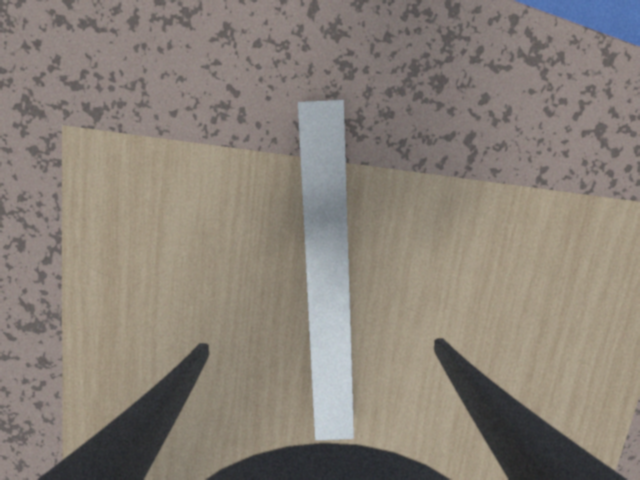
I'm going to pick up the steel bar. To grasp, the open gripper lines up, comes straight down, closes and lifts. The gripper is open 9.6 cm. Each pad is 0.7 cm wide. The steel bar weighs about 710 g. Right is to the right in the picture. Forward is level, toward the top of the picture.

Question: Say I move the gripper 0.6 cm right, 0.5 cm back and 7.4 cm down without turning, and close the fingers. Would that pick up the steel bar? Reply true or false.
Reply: true

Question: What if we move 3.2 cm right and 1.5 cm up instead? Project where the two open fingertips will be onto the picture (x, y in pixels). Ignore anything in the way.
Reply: (279, 367) and (526, 362)
